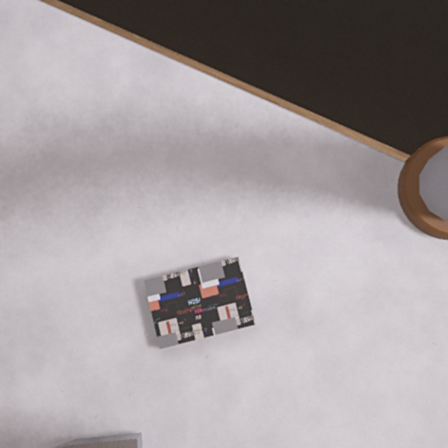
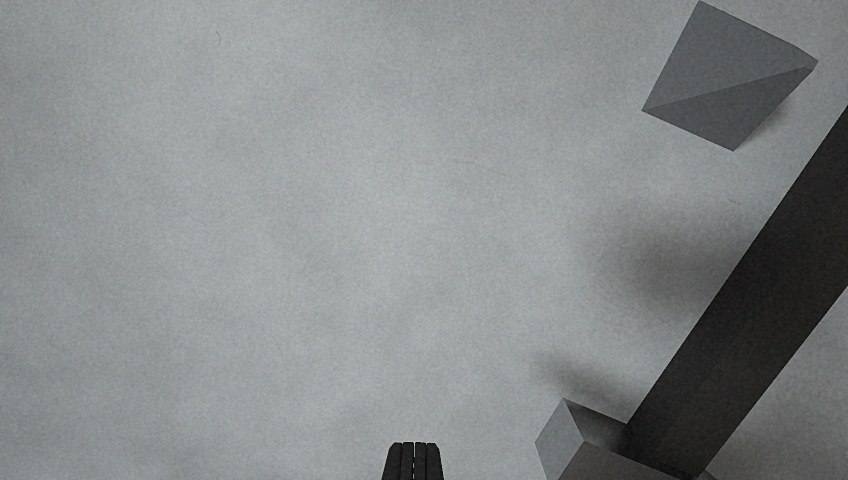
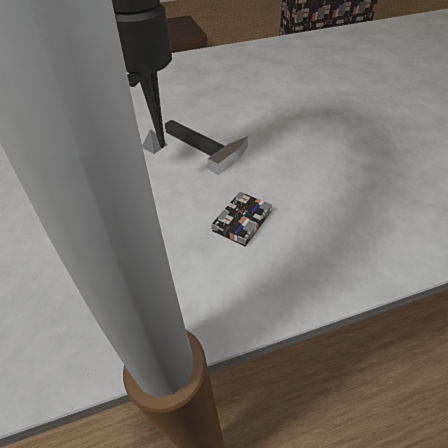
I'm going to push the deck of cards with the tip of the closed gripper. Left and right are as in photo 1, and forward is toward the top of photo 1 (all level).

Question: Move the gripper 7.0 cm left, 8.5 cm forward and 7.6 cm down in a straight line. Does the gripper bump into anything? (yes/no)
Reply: no
